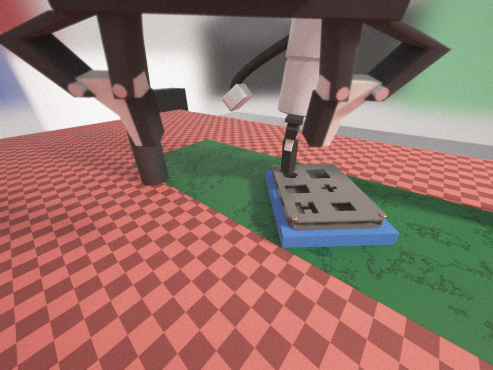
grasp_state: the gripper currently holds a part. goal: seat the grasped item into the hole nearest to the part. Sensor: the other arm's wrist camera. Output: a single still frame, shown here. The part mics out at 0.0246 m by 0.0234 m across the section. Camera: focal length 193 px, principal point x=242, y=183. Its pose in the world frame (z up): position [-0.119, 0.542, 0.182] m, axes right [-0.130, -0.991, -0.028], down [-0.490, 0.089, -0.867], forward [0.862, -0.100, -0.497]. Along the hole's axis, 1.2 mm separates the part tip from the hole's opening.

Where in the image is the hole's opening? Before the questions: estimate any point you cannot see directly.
x=290, y=174
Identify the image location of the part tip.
x=287, y=170
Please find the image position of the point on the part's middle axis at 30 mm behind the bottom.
x=288, y=154
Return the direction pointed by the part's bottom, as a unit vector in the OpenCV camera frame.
[0.05, 0.82, 0.57]
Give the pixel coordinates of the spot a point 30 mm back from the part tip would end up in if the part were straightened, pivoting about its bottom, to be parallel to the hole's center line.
x=288, y=153
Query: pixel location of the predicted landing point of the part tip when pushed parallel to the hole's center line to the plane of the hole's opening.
x=287, y=170
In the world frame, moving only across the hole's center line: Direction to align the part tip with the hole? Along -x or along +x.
-x
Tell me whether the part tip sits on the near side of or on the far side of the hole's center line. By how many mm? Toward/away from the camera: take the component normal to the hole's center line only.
Can't tell exactly from this view: probably between 11.0 mm to the far side and 27.0 mm to the far side. A closer look or another angle would help.
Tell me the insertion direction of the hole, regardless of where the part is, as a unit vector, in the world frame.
[0.00, 0.00, -1.00]
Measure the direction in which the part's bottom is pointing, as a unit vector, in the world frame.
[0.08, -0.03, -1.00]
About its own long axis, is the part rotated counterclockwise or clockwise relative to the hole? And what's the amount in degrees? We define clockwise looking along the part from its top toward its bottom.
Hard to tell from this view: probably between 37 deg clockwise and 5 deg clockwise. A closer look or another angle would help.
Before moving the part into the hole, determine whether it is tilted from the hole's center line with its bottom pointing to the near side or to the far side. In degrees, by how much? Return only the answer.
Far side, 5 deg
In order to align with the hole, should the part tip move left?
No
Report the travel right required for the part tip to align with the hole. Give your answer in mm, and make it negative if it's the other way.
5.6
